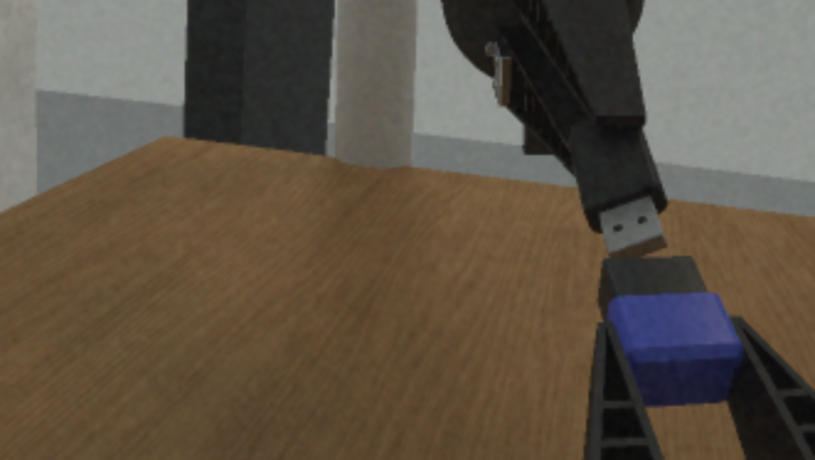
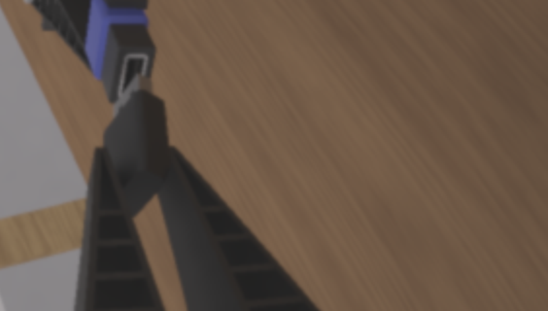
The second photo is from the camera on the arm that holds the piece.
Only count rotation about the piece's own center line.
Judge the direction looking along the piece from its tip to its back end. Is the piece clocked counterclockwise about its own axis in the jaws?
yes

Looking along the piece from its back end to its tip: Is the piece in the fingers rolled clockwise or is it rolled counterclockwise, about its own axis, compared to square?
clockwise

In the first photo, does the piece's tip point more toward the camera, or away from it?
toward

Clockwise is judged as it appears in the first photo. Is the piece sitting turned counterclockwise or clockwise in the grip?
counterclockwise

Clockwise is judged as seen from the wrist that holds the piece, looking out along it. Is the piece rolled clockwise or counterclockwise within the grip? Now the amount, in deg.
24° clockwise
